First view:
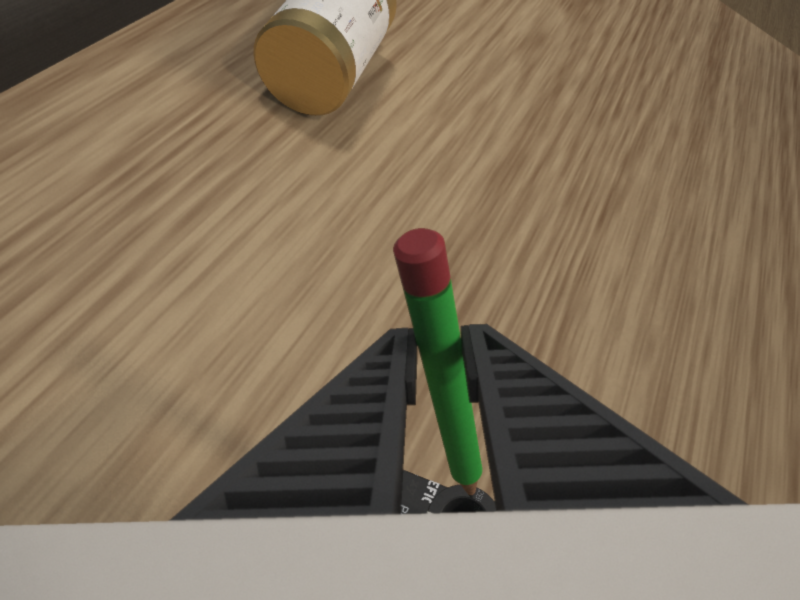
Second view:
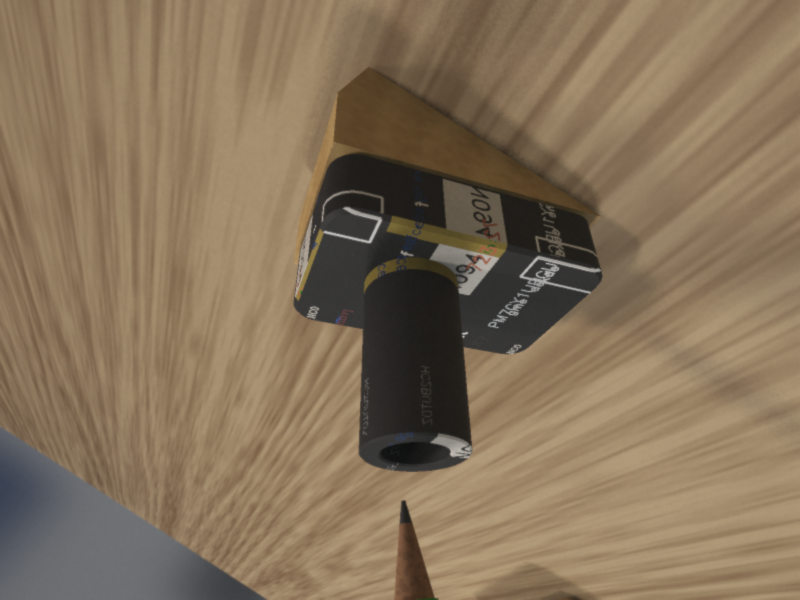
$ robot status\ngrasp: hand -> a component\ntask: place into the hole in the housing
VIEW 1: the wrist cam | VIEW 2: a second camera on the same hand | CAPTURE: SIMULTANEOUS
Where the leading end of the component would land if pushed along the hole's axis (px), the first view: (471, 507)

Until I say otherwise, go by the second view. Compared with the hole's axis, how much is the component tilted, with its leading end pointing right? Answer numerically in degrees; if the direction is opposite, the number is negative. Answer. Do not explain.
-6
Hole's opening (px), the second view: (415, 455)
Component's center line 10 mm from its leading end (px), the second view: (409, 557)
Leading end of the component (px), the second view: (403, 500)
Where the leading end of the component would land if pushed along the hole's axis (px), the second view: (402, 461)
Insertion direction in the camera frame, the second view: [-0.01, -0.83, 0.56]
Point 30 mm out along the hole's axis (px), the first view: (463, 478)
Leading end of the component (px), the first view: (472, 497)
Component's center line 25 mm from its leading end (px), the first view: (463, 454)
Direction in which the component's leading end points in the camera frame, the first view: [0.19, 0.68, 0.71]

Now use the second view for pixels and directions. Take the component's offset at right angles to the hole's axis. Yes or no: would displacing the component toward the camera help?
Yes

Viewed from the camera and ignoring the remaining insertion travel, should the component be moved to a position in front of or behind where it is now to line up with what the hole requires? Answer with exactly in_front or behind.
in_front
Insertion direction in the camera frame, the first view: [0.09, 0.65, 0.75]
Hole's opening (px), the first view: (463, 520)

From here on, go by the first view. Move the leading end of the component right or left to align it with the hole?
Left
